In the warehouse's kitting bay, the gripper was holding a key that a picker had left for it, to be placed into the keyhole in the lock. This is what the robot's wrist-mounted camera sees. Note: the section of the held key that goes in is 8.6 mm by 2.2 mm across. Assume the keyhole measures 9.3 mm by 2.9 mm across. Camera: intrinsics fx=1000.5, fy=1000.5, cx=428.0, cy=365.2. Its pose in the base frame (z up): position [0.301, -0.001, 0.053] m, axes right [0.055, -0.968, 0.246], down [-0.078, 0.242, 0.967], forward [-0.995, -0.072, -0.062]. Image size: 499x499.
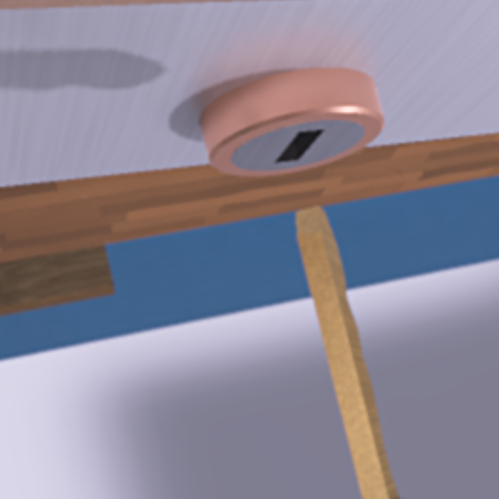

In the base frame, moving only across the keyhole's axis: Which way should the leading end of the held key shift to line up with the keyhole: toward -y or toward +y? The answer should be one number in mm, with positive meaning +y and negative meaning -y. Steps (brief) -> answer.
Move to the right ≈ 0.4 mm, along [0.00, -1.00, 0.00]
Move further from the camera ≈ 11.7 mm, along [-1.00, 0.00, 0.00]
y: 0.4 × -1.0 + 11.7 × 0.0 = -0.4 mm
Answer: -0.4
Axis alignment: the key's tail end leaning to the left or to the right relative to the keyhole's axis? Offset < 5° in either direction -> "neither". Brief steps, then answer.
Tip at (310, 211)
20 mm back along its center line: (362, 417)
If it were straight, that would be at (361, 417)
The difference has a component of 0.7 px to the right
At about 10.8 px/mm, that's 0.7 / 10.8 = 0.1 mm
Its tail end leans asin(0.1 / 20) = 0° that way
Answer: neither
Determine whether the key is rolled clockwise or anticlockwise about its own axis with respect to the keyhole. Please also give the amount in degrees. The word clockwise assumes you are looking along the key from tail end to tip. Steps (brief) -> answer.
Across its tip, its midline runs from (299, 214) to (321, 208)
Matched to the keyhole, that would run from (299, 212) to (321, 209)
So it's rolled about 30° anticlockwise
Answer: Anticlockwise, 30°
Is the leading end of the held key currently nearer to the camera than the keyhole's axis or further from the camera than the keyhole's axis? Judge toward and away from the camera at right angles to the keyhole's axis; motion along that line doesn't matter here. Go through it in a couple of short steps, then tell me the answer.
Tip at (310, 211), keyhole at (298, 146)
Gap along the axis ≈ 10.0 mm
Pushed straight in, it lands at (285, 110)
Its miss has a component of 37.7 px nearer to the camera
Scale that way ≈ 3.21 px/mm
Offset = 37.7 / 3.21 = 11.7 mm
Answer: Nearer
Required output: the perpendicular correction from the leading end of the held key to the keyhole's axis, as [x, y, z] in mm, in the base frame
[-11.7, -0.4, 0.0]
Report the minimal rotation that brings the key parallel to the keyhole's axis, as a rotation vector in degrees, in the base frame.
[0, 0, 0]
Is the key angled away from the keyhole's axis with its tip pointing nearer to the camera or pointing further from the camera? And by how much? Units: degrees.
0°
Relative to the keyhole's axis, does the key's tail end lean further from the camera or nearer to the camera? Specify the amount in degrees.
0°
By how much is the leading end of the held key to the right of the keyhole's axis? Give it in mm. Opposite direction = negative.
-0.4
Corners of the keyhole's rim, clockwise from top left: (298, 131), (325, 128), (298, 159), (273, 162)
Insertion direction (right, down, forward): [-0.25, -0.97, 0.06]
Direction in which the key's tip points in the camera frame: [-0.25, -0.97, 0.06]
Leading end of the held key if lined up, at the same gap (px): (321, 235)
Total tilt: 0°
